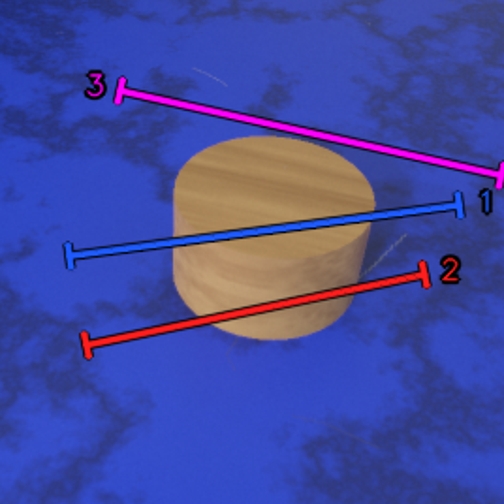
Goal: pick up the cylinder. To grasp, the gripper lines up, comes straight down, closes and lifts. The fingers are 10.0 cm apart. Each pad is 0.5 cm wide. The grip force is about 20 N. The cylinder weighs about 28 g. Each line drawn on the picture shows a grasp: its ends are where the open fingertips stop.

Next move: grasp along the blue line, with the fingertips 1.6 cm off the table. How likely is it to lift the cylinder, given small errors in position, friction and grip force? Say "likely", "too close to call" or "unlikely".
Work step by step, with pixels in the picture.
Open fingertips: (69, 256) and (459, 205)
Way in: clear.
The fingers overlap it by 1.0 cm from their tips.
Width at the pads: 4.7 cm
Once gripped, the pads press on it head-on.
Weight: about 28 g
Center of mass: (268, 233), 0.2 cm horizontally from the middle of where it's gripped
The pads can hold that.
Answer: likely
